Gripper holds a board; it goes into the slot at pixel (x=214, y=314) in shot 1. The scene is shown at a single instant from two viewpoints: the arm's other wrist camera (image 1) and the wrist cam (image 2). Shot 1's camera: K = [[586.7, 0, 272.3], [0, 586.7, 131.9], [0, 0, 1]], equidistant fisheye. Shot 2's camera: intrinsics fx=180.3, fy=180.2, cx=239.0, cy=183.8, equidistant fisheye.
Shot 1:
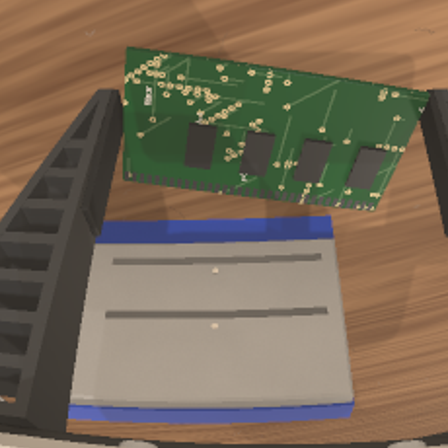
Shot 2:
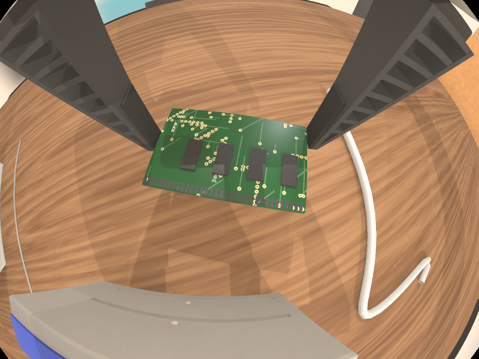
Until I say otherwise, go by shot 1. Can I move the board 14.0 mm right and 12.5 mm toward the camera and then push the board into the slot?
Not yet. That move goes the wrong way. Tilt the board's tail end 10.9° left, pivoting on its leading end. Twist it 2.4° counterclockwise, as seen from its tail end. Move the board 14.0 mm left and 12.5 mm toward the camera. Then guide it straight in.

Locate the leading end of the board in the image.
(251, 195)

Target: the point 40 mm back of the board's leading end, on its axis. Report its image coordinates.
(280, 80)

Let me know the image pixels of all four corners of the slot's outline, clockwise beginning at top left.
(106, 310), (326, 306), (327, 314), (105, 318)

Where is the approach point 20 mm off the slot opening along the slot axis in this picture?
(209, 282)

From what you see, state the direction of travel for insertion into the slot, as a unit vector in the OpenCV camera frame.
[0.00, 0.71, 0.70]

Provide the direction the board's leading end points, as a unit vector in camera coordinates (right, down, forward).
[-0.19, 0.71, 0.68]

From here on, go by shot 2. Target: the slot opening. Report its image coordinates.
(178, 318)

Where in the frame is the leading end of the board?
(218, 199)

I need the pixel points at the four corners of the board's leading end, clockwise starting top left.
(144, 184), (302, 212), (300, 213), (145, 186)

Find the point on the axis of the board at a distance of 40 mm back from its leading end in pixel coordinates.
(236, 119)

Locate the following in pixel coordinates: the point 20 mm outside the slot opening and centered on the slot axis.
(175, 258)

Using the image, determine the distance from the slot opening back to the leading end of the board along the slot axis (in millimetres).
41.7 mm

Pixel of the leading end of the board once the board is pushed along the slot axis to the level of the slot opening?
(220, 306)

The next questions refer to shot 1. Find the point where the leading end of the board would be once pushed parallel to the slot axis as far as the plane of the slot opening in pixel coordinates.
(255, 276)
